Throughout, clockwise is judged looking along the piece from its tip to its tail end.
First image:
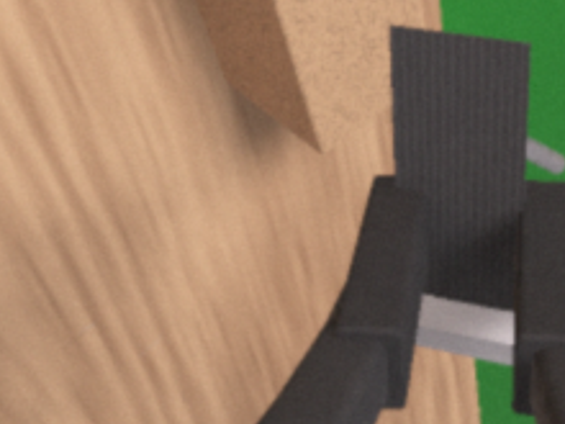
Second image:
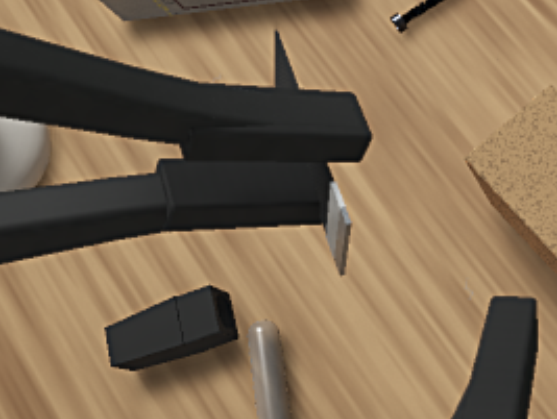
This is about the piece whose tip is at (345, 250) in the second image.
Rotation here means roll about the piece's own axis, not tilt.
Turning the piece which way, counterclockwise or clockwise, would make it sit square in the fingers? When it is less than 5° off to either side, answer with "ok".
Clockwise
